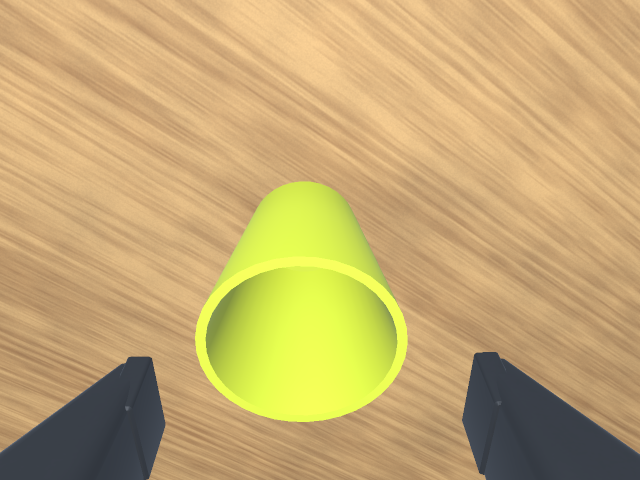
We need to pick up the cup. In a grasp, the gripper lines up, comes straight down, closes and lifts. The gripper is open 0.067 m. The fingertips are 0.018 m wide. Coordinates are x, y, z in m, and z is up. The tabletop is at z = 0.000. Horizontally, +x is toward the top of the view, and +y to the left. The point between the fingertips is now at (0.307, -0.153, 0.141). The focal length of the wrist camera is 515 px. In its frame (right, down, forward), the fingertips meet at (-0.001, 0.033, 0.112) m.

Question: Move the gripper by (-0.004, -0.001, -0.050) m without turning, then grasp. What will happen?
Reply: The fingers miss it, and close on air.

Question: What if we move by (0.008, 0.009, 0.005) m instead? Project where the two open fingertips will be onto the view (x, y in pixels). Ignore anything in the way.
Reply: (101, 382) and (432, 378)

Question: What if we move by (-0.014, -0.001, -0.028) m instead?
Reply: (196, 353) and (436, 350)
